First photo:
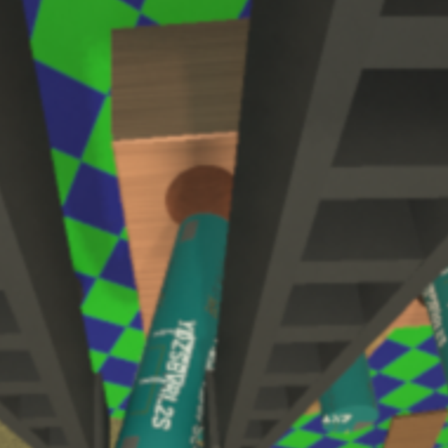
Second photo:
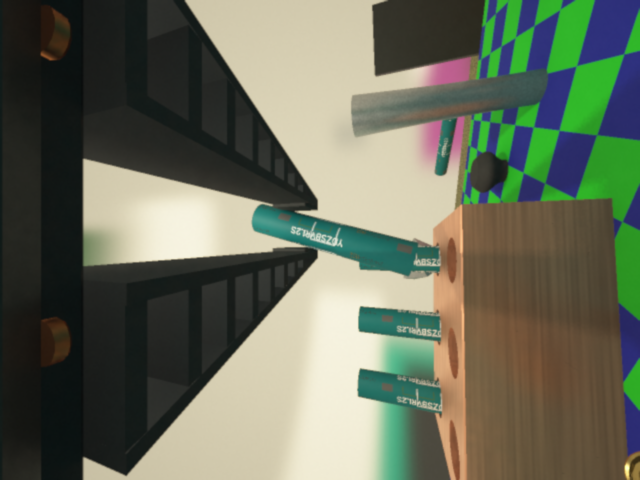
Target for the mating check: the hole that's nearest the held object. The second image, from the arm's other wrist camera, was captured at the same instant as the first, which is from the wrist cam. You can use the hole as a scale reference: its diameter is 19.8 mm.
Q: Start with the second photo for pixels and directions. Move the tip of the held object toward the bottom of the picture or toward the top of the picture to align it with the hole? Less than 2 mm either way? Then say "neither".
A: neither
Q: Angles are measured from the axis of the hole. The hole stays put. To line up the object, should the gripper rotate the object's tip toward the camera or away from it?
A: Rotate the tip 2° toward the camera.
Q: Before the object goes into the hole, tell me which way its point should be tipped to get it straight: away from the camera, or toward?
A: Toward
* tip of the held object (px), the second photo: (413, 259)
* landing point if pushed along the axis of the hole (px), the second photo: (452, 260)
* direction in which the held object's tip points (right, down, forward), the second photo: [0.92, 0.26, -0.28]
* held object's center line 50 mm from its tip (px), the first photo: (163, 415)
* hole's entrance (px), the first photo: (203, 200)
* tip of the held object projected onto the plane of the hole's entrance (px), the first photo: (204, 194)
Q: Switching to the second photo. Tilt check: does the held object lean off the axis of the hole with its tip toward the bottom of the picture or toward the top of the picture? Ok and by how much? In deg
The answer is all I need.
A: down, 15°
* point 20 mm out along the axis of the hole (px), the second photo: (402, 258)
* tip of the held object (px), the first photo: (208, 241)
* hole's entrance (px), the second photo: (451, 260)
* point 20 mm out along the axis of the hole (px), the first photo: (209, 260)
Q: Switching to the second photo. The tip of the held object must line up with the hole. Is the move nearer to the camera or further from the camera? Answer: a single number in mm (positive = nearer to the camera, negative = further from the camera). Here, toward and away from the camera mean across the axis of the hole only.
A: -1.6
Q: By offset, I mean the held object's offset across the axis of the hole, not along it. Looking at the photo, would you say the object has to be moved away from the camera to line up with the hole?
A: Yes
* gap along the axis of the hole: 15.5 mm
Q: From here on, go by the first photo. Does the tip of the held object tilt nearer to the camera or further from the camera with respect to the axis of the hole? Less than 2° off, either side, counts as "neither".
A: further
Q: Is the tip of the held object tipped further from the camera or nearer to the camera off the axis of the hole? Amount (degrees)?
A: further, 3°
